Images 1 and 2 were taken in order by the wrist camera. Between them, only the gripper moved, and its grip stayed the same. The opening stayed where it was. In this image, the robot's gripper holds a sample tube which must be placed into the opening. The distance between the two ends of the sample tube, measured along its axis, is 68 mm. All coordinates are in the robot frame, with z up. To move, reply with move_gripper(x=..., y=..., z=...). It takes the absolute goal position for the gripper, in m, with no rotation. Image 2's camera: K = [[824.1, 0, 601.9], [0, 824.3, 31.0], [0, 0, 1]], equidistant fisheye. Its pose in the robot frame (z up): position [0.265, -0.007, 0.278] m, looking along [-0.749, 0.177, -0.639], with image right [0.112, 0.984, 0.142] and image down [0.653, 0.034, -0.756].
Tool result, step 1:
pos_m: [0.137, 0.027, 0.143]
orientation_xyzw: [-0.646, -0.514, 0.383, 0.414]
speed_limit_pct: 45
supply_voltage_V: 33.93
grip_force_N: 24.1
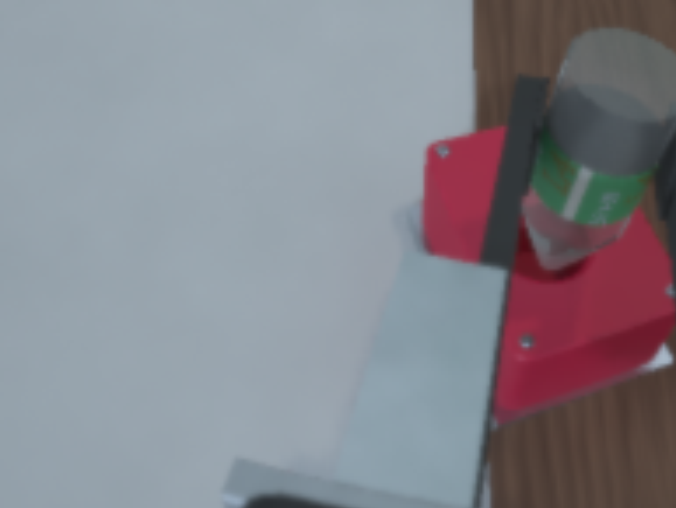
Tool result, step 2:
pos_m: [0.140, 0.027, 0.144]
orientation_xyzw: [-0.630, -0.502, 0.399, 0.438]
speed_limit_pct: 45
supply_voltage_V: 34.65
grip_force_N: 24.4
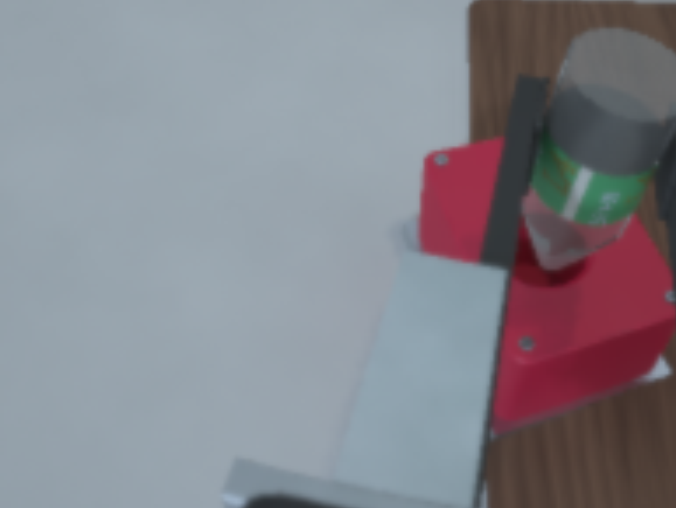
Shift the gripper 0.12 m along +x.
move_gripper(x=0.260, y=0.027, z=0.144)
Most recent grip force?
24.4 N
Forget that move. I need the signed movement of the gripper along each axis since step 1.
[0.003, 0.000, 0.001]
